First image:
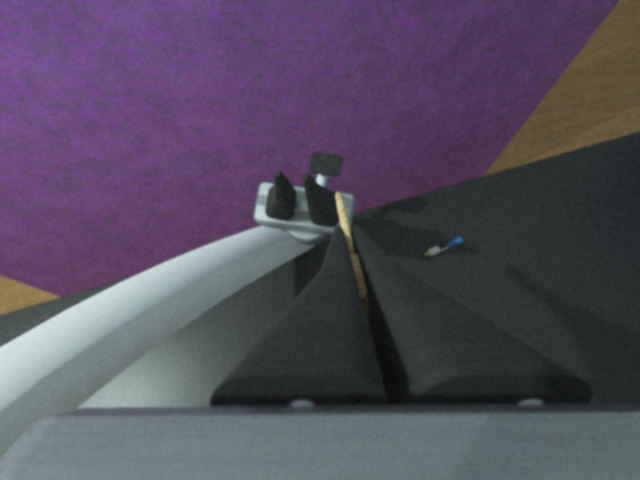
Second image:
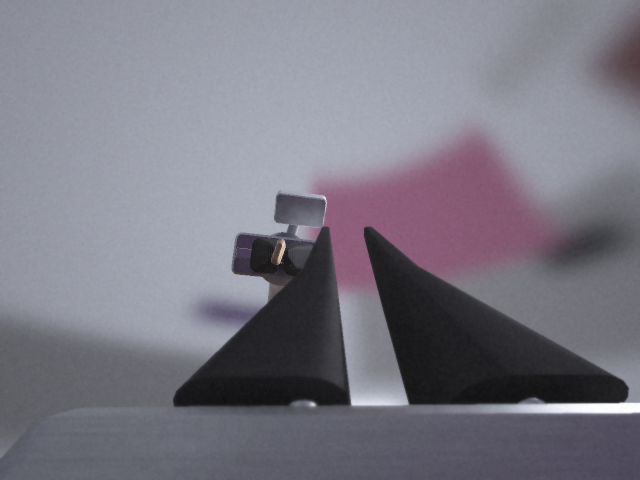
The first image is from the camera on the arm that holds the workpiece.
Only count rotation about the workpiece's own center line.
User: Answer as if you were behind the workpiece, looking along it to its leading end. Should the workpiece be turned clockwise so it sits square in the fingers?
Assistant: Yes

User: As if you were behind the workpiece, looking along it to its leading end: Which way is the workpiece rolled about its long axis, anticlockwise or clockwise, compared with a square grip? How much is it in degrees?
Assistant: 13° anticlockwise

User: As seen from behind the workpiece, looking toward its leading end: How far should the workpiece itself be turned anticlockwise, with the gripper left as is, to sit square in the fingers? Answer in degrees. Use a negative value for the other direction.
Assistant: -13
